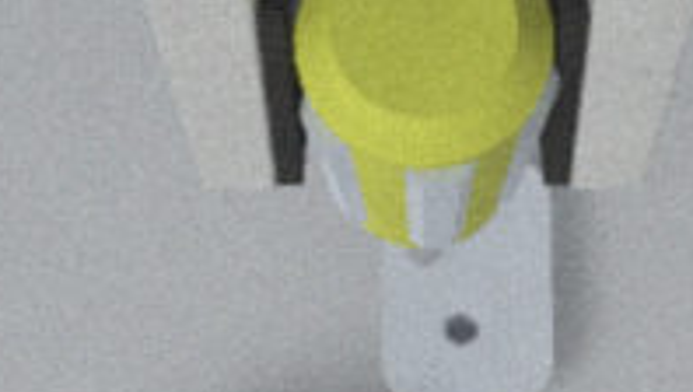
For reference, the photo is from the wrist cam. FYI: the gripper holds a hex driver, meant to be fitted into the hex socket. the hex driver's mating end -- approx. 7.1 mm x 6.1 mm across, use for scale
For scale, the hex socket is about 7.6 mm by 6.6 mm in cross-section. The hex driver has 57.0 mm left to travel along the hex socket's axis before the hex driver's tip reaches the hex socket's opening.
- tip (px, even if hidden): [423, 248]
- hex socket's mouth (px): [461, 327]
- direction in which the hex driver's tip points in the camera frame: [0.00, 0.16, 0.99]
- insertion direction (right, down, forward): [0.09, 0.31, 0.95]
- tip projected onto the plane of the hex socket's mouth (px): [446, 326]
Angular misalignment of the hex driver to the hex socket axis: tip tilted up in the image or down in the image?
up
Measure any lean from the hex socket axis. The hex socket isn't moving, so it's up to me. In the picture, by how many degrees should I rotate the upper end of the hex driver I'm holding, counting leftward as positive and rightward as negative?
5°
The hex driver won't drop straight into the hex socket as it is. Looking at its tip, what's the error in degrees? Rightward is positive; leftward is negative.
-5°
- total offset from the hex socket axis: 3 mm
